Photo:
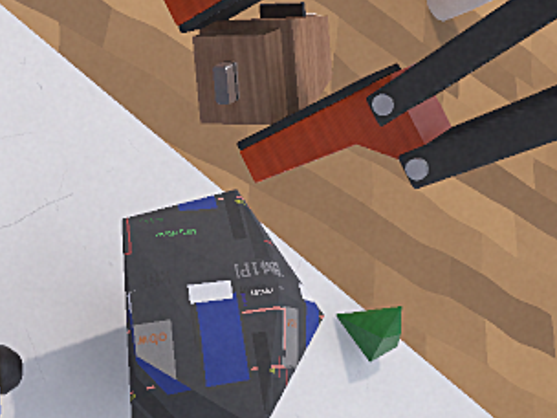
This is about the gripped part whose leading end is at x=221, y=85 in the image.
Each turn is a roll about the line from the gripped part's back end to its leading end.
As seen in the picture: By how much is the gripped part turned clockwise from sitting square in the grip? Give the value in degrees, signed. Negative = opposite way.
26
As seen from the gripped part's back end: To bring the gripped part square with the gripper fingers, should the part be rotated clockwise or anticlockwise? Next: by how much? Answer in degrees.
Clockwise, 26 deg
